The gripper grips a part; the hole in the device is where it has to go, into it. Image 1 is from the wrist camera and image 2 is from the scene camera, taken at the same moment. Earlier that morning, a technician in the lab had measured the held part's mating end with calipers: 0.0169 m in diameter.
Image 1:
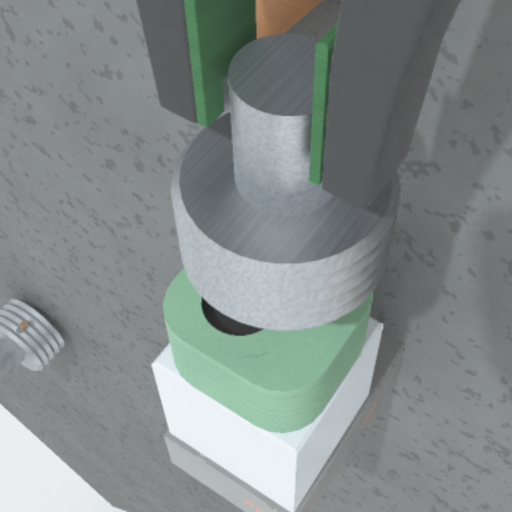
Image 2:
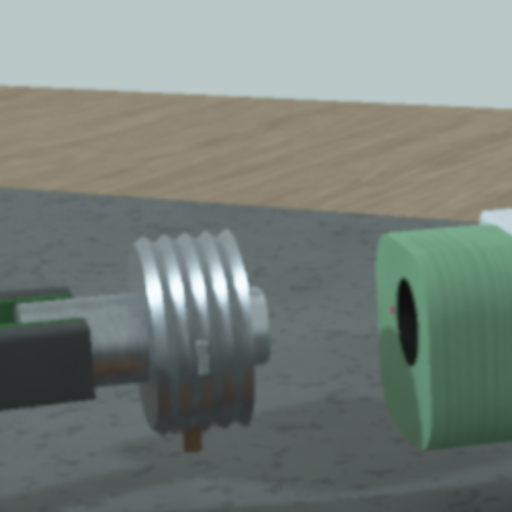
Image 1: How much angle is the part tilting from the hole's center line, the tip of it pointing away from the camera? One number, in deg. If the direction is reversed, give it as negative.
0
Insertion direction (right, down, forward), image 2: [0.97, -0.11, 0.23]
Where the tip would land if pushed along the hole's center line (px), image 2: (393, 313)
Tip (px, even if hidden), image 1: (285, 254)

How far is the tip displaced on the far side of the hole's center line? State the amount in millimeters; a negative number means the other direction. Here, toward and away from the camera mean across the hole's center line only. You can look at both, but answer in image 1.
-6.4

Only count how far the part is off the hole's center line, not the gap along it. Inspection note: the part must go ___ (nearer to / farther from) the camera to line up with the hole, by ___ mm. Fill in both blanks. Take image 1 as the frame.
Farther from, 6.4 mm
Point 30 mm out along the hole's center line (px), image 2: (269, 335)
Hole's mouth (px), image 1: (241, 300)
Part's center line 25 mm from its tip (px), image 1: (286, 178)

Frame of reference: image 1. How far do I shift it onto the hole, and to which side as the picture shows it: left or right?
10.2 mm to the left

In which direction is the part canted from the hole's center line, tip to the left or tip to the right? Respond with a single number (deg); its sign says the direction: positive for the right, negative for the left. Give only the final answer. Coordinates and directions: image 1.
0
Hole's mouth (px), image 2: (407, 322)
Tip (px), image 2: (262, 325)
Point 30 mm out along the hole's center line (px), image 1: (236, 228)
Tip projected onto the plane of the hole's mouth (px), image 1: (284, 322)
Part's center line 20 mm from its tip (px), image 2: (170, 334)

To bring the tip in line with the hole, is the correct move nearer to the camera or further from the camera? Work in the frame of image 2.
Nearer

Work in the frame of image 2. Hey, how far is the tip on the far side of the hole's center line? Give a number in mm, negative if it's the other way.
+11.9
